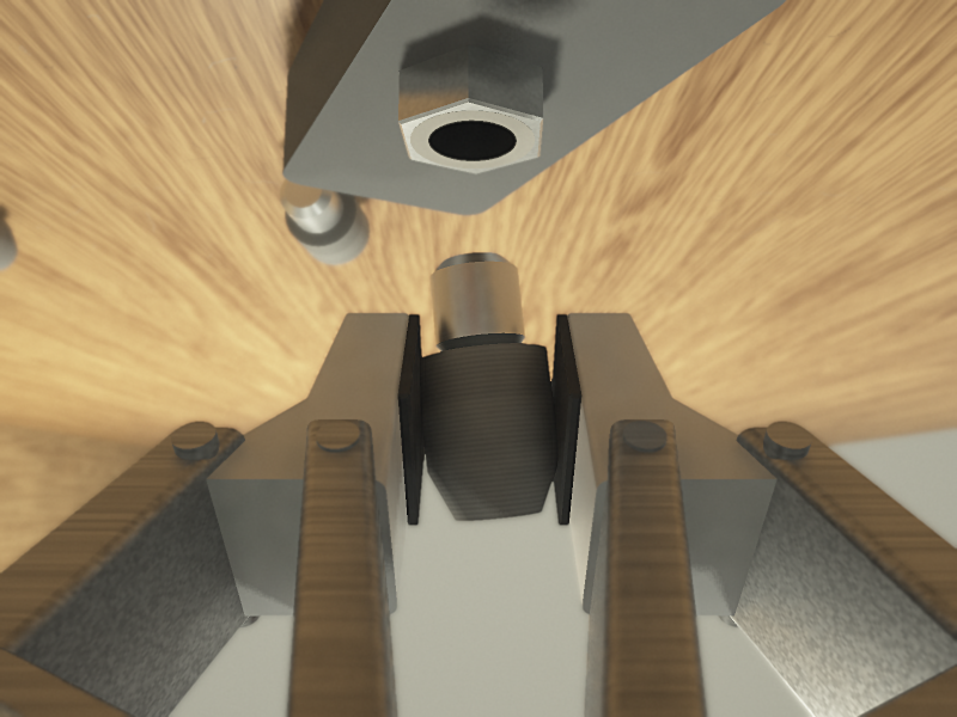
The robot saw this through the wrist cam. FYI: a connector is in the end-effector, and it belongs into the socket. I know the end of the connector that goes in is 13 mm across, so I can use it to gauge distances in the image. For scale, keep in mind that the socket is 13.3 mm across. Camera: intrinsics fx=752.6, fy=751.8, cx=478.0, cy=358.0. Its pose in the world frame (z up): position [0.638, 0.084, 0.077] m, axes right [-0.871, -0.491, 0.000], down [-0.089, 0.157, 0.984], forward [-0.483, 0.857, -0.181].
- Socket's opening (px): (472, 141)
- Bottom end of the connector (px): (472, 261)
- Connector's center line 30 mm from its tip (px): (493, 468)
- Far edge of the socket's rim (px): (472, 161)
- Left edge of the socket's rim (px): (428, 141)
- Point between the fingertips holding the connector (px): (487, 377)
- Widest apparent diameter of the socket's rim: 88 px
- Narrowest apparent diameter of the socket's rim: 41 px
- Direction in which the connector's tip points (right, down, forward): [-0.10, -0.98, 0.14]
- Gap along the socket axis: 18.7 mm
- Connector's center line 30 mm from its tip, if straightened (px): (472, 468)
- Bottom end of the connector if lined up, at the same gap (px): (472, 261)
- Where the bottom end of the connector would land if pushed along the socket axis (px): (472, 141)
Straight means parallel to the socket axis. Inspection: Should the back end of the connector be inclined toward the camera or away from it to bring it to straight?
The back end should be inclined 2° toward the camera.
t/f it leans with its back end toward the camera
false
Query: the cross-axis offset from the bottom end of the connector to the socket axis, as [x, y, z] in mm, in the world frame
[0.0, 0.0, 0.0]
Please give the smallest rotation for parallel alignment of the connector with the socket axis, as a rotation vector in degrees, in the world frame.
[-1, 6, 0]
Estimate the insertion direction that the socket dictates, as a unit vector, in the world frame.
[0.00, 0.00, -1.00]
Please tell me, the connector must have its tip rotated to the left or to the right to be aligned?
To the right.
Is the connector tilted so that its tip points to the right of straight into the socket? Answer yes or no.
no
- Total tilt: 6°
